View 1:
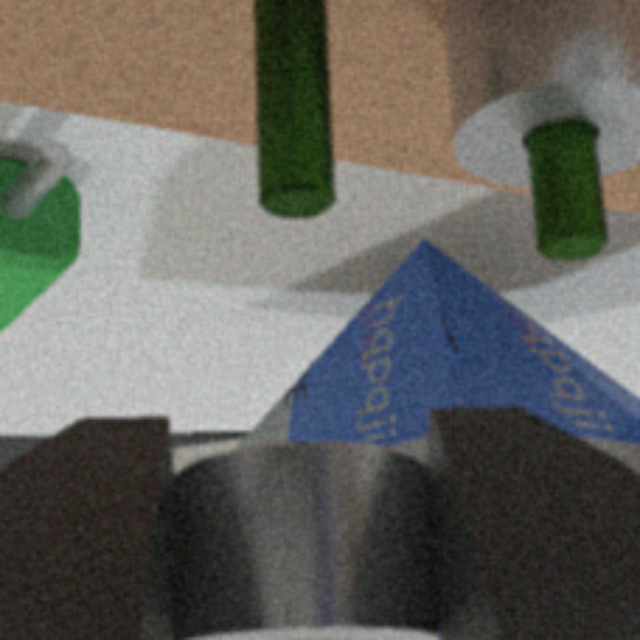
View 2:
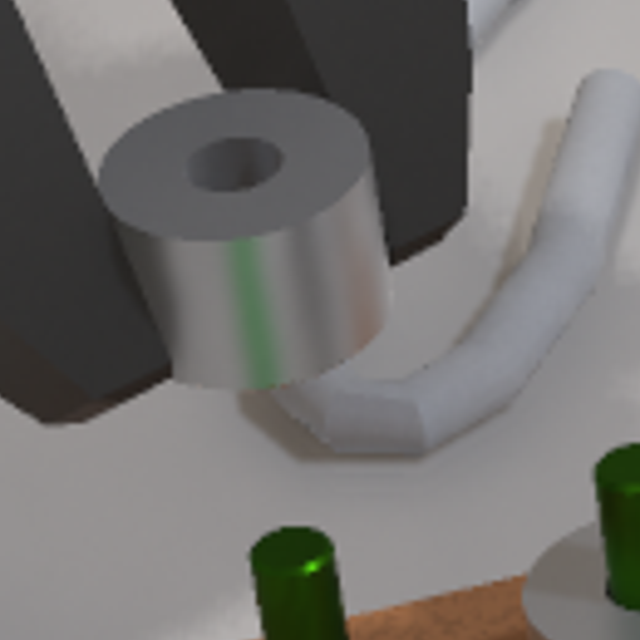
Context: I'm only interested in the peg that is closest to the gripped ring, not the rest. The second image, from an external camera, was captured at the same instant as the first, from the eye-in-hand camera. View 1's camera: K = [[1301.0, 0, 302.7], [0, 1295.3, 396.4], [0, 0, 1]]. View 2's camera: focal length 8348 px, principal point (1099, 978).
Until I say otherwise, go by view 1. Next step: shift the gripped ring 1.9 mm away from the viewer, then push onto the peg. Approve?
No. That move goes the wrong way. Move the gripped ring 1.9 mm toward the viewer. Then guide it straight on.
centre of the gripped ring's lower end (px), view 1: (301, 474)
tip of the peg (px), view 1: (297, 205)
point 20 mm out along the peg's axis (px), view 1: (306, 449)
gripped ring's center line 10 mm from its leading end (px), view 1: (305, 607)
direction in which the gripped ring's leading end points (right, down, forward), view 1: [-0.03, -0.95, 0.30]
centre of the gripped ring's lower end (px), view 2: (259, 315)
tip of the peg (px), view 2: (290, 547)
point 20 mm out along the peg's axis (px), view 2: (251, 319)
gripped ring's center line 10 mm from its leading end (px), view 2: (239, 198)
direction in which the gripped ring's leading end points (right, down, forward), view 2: [0.08, 0.78, 0.63]
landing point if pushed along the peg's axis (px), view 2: (301, 560)
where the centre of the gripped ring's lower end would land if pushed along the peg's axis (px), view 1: (292, 216)
